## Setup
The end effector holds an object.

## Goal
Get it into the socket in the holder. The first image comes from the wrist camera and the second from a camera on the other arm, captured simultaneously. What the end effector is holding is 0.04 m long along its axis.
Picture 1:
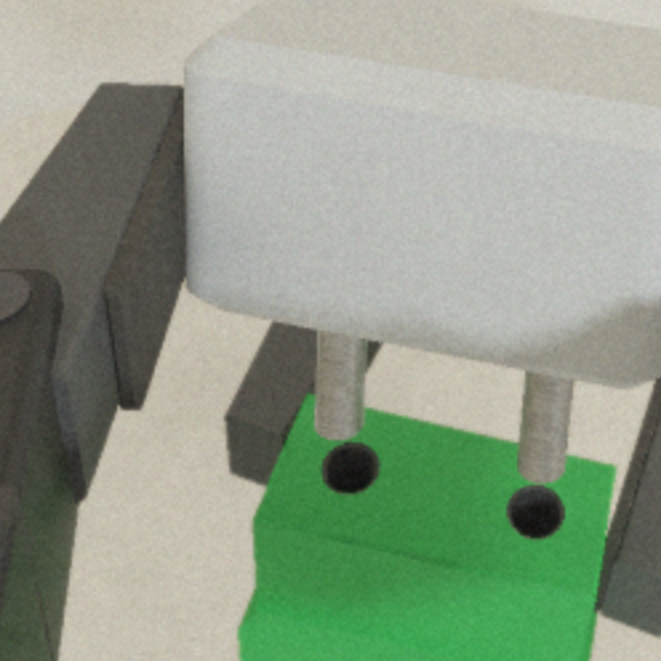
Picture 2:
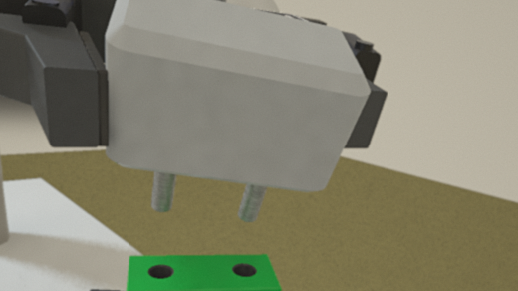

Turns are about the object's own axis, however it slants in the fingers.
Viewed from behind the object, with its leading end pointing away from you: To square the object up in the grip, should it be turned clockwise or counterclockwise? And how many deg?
16° counterclockwise
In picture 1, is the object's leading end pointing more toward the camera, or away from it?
away
